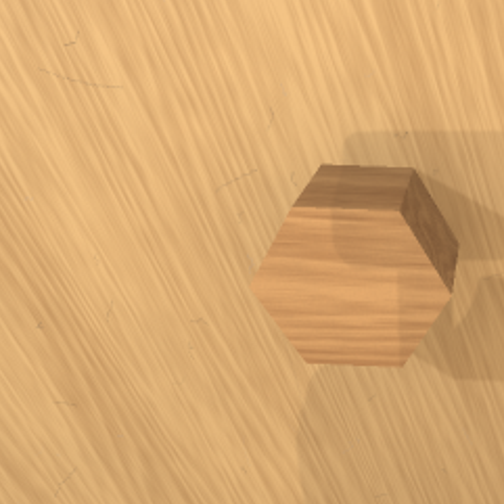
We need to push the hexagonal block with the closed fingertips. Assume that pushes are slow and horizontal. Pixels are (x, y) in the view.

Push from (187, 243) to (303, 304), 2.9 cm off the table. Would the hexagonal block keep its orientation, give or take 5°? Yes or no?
No
